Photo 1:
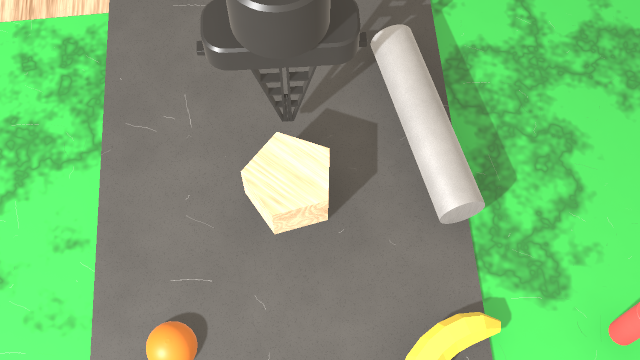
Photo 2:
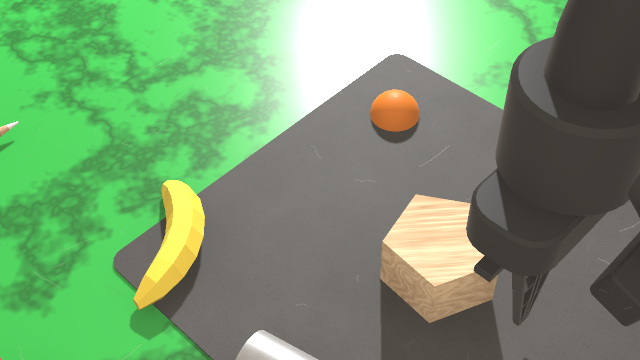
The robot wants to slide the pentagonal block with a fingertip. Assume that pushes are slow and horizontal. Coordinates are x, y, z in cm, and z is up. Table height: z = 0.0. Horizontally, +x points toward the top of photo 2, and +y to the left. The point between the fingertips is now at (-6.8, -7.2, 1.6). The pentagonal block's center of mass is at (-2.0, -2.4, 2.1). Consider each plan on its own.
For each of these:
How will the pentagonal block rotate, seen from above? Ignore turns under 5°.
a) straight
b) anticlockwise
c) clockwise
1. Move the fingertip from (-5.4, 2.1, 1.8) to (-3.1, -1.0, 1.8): a
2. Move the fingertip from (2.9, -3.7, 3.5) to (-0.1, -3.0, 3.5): a
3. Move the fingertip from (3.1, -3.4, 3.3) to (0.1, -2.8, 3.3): a
